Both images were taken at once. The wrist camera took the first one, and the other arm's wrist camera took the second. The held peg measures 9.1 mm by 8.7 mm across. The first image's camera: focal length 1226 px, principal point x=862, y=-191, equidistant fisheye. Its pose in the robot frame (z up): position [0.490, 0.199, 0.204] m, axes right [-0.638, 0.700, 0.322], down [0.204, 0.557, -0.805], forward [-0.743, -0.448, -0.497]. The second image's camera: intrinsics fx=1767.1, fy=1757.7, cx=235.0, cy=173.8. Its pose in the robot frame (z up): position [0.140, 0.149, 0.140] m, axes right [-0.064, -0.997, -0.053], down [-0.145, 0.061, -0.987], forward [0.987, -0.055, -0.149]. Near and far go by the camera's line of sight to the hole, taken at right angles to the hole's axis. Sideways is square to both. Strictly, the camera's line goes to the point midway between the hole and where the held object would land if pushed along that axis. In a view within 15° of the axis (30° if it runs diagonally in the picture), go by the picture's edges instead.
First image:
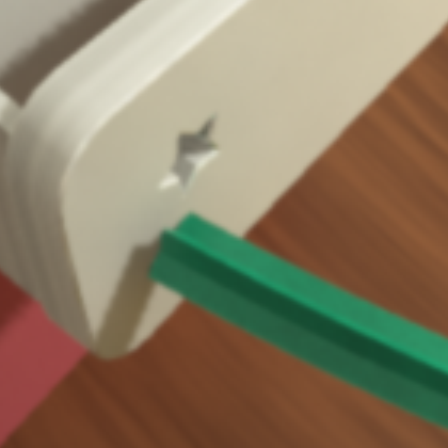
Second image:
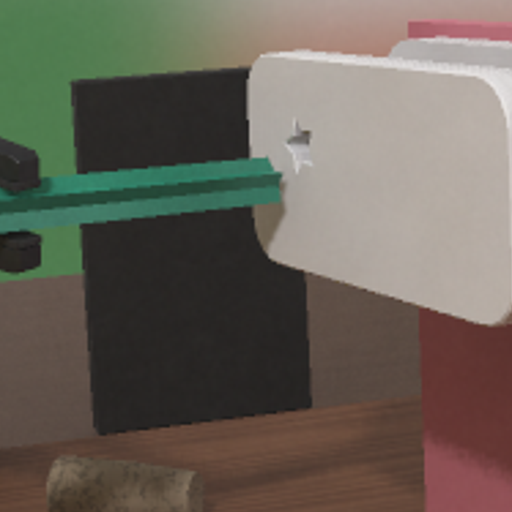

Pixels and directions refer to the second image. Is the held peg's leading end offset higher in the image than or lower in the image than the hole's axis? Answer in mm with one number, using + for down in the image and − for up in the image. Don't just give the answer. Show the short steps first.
Tip at x=272, y=182, hole at x=299, y=146
Gap along the axis ≈ 1.9 mm
Pushed straight in, it lands at x=281, y=181
Its miss has a component of 32.2 px down in the image
Scale that way ≈ 5.37 px/mm
Offset = 32.2 / 5.37 = 6.0 mm
So: 6.0

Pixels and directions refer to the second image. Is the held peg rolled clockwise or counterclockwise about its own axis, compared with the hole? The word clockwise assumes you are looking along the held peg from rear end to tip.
Clockwise

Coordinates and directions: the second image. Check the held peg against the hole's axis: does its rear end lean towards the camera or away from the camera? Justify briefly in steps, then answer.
Tip at x=272, y=182
50 mm back along its center line: x=33, y=206
If it were straight, that would be at x=22, y=216
The difference has a component of 11.0 px towards the camera
At about 2.05 px/mm, that's 11.0 / 2.05 = 5.4 mm
Its rear end leans asin(5.4 / 50) = 6° that way, so its tip points away from the camera
So: Towards

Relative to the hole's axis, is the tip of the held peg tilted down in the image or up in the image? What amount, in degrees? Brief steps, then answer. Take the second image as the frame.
Tip at x=272, y=182
50 mm back along its center line: x=33, y=206
If it were straight, that would be at x=22, y=216
The difference has a component of 8.3 px up in the image
At about 5.77 px/mm, that's 8.3 / 5.77 = 1.4 mm
Its rear end leans asin(1.4 / 50) = 2° that way, so its tip points down in the image
So: Down, 2 deg

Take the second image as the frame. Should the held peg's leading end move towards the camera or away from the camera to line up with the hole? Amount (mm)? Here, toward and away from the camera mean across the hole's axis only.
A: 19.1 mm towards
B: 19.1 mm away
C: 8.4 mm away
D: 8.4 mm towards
D

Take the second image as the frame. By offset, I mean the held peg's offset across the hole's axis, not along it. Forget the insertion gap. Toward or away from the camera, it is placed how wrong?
Too far away from the camera

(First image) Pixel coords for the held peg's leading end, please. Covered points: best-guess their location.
x=168, y=247

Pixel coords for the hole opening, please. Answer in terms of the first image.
x=192, y=156

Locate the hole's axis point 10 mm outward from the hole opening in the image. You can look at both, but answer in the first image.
x=264, y=205

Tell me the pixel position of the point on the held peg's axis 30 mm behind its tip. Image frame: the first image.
x=413, y=372

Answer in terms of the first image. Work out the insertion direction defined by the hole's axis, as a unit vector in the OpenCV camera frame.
[-0.90, -0.42, 0.10]

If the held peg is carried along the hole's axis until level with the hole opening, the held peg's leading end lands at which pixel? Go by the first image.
x=155, y=238

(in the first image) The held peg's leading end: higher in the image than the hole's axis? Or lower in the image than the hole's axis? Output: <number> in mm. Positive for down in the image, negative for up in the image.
9.8

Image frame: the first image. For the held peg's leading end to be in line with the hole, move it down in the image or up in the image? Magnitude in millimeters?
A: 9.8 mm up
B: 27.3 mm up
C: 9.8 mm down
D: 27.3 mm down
A
